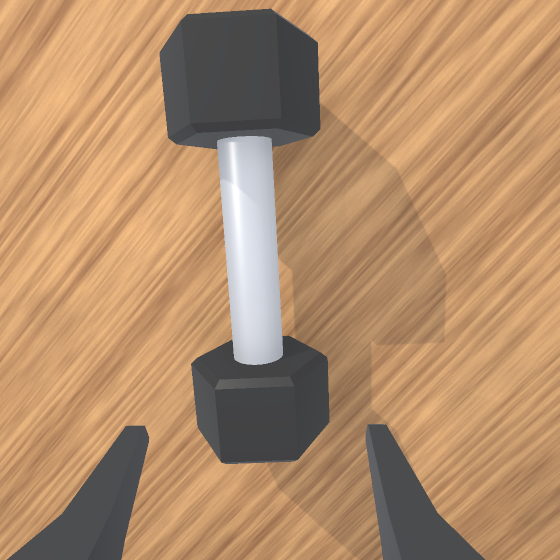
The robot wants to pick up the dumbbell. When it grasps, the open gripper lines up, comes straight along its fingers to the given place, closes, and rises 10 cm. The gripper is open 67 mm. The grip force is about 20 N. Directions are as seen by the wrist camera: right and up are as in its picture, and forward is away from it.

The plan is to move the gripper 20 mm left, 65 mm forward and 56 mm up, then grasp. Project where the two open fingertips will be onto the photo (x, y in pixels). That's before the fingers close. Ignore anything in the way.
(150, 259) and (293, 257)

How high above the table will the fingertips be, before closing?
29 mm

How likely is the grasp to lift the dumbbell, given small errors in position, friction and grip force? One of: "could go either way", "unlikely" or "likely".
could go either way

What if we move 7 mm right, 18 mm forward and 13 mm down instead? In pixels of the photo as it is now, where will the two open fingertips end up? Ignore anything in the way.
(183, 448) and (374, 447)

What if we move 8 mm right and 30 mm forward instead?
(195, 402) and (371, 400)

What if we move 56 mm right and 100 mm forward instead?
(307, 363) and (429, 362)

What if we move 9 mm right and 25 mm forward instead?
(193, 405) and (375, 404)
